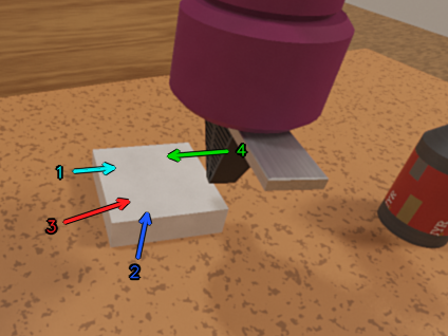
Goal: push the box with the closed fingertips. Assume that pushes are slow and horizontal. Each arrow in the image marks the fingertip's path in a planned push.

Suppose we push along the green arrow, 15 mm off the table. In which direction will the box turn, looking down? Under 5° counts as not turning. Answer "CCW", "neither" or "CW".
CCW
